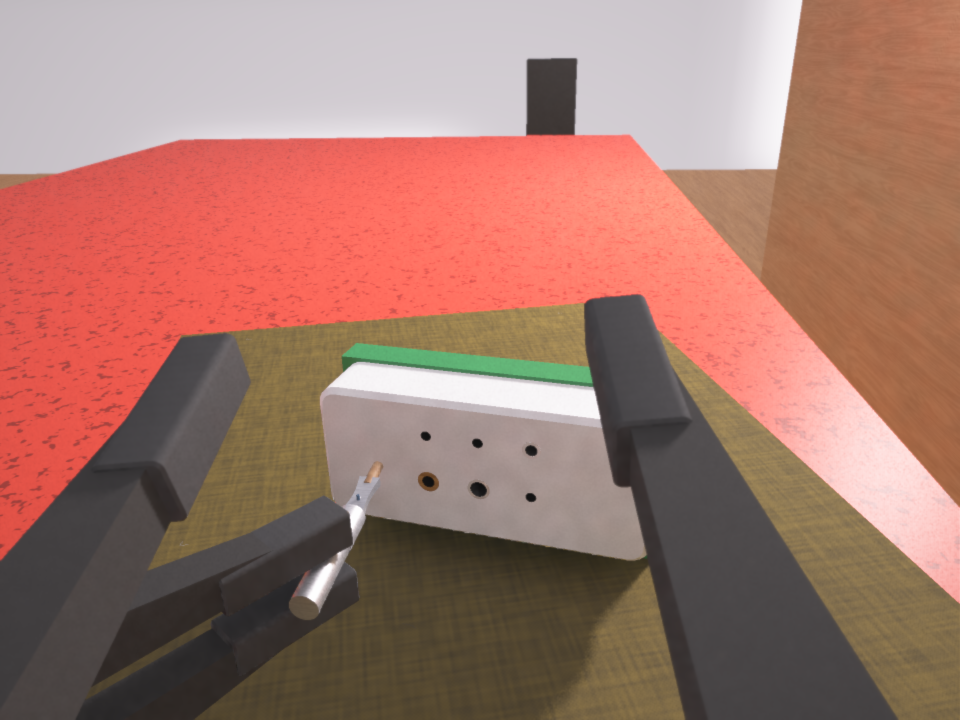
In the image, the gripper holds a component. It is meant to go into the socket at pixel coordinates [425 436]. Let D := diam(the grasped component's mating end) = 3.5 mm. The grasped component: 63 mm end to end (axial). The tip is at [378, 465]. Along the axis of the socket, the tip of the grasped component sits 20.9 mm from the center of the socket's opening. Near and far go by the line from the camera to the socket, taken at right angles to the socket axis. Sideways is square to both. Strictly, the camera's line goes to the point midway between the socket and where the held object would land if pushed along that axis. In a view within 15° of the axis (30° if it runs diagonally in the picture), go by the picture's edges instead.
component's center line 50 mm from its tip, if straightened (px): [298, 568]
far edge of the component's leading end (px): [375, 469]
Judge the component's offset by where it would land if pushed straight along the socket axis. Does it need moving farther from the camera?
No.
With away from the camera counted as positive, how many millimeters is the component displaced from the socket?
5.0 mm
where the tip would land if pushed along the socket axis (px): [402, 433]
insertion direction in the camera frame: [0.28, -0.40, 0.87]
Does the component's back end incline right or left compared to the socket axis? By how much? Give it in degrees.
right, 6 deg
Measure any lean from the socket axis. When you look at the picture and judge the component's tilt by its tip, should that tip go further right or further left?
The tip should go further right.
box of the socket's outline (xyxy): [420, 431, 430, 441]
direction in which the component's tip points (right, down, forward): [0.16, -0.42, 0.90]
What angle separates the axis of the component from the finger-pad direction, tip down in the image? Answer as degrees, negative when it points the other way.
-1
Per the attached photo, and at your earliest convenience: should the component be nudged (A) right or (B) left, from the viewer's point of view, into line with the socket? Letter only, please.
A
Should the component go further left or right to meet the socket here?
right
